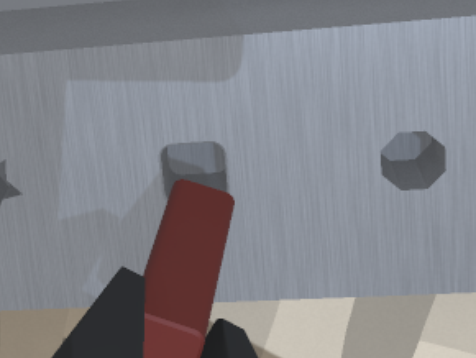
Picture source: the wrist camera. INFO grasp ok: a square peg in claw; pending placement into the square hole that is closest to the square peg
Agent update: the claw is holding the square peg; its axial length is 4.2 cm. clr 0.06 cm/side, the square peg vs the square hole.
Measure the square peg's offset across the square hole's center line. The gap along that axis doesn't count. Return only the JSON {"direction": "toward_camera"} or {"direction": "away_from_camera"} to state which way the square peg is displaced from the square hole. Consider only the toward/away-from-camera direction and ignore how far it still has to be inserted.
{"direction": "toward_camera"}
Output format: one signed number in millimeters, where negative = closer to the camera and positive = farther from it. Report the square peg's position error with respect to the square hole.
-1.1
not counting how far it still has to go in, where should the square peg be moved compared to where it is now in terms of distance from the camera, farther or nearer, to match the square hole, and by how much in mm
farther, 1.1 mm
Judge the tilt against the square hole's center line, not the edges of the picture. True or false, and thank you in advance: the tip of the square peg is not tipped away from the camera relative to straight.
True
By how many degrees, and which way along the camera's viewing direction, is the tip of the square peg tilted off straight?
7° toward the camera
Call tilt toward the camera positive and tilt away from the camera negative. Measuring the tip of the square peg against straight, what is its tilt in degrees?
+7°
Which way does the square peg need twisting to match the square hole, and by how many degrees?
Counterclockwise, 20°
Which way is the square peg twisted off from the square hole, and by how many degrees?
Clockwise, 20°
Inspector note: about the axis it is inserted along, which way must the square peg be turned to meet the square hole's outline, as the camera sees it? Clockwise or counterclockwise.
counterclockwise
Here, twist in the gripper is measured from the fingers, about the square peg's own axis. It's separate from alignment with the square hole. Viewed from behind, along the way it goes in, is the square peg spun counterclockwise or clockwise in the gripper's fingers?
counterclockwise
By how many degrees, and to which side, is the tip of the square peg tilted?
6° to the right
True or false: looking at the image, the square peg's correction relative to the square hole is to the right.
False
